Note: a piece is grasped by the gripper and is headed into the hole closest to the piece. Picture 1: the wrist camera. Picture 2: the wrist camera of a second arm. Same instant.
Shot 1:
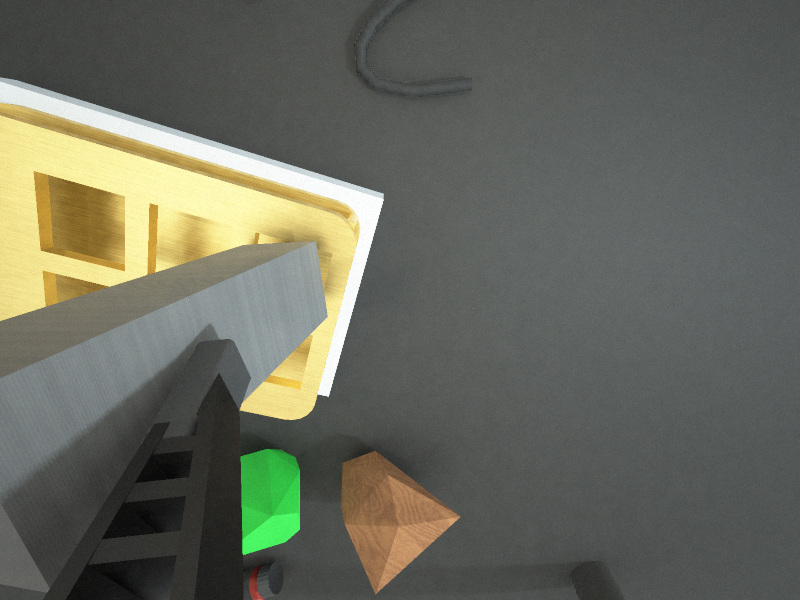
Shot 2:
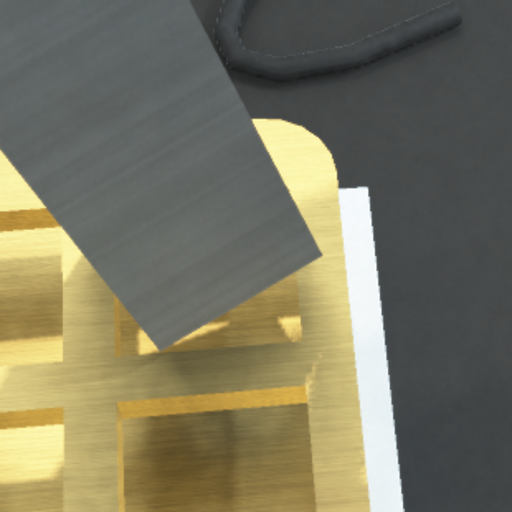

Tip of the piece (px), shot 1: (286, 281)
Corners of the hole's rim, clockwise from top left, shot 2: (111, 202), (289, 189), (302, 340), (115, 356)
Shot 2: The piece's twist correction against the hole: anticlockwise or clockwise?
The twist correction is clockwise.
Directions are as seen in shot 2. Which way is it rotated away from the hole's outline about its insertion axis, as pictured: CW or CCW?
CCW
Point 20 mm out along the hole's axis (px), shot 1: (276, 294)
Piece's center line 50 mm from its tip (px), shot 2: (96, 71)
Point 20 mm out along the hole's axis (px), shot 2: (191, 210)
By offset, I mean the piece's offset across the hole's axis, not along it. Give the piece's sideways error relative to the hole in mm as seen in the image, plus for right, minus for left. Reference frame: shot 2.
+1.1 mm
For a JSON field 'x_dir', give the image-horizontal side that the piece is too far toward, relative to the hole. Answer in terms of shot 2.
right
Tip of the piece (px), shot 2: (203, 238)
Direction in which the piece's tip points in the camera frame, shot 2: [0.20, 0.40, 0.89]
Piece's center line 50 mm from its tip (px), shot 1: (213, 323)
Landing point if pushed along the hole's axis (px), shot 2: (209, 262)
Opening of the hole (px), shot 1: (287, 278)
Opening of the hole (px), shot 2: (204, 270)
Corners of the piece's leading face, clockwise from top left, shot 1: (243, 244), (315, 240), (327, 316), (259, 317)
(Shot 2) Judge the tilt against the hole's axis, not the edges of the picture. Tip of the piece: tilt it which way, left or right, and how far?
13° to the left
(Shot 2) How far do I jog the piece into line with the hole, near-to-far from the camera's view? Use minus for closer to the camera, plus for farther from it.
-1.7 mm
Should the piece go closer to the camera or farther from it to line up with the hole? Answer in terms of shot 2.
Closer
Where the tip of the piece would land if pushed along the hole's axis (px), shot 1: (290, 275)
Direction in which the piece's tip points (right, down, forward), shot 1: [0.18, -0.33, 0.93]
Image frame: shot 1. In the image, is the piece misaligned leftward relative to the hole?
No
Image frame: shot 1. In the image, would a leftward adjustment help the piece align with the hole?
Yes
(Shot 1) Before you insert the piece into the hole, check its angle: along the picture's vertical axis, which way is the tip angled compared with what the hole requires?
Down
